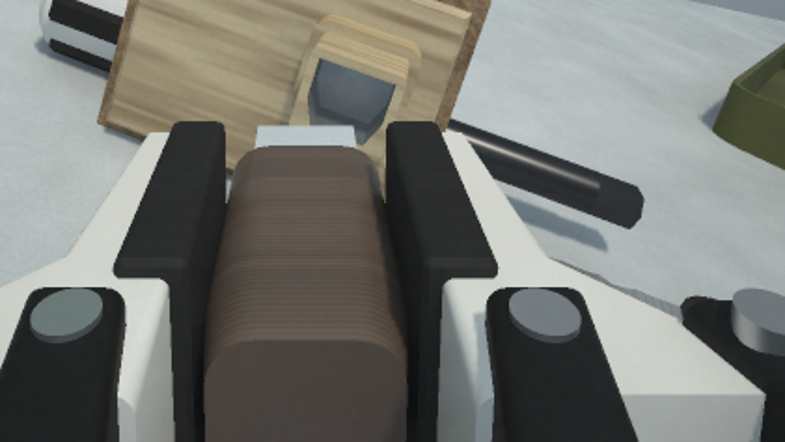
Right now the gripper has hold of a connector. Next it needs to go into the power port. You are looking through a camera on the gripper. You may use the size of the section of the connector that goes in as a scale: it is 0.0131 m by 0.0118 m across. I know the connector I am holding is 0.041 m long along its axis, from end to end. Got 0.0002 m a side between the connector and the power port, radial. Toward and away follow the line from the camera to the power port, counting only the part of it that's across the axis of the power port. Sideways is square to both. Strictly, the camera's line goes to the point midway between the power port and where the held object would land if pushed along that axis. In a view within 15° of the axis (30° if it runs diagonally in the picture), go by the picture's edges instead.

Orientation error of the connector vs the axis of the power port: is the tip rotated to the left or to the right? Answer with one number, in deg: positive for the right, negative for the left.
-11.3

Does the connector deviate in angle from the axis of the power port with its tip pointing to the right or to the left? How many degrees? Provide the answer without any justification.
11.3 deg left

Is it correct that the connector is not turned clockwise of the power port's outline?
Yes

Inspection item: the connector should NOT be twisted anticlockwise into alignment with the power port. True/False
True

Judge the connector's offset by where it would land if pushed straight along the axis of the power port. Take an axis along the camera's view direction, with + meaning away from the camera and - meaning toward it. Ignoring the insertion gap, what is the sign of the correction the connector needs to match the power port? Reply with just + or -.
-

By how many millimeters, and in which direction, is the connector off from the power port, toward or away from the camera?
2.1 mm away from the camera

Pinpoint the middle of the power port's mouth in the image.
(346, 104)

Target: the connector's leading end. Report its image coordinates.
(305, 164)

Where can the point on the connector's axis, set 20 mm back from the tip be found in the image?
(305, 253)

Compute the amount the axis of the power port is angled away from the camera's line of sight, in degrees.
21.9

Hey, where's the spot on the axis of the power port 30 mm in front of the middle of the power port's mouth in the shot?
(314, 189)

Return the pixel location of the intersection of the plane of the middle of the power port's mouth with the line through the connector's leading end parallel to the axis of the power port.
(329, 109)
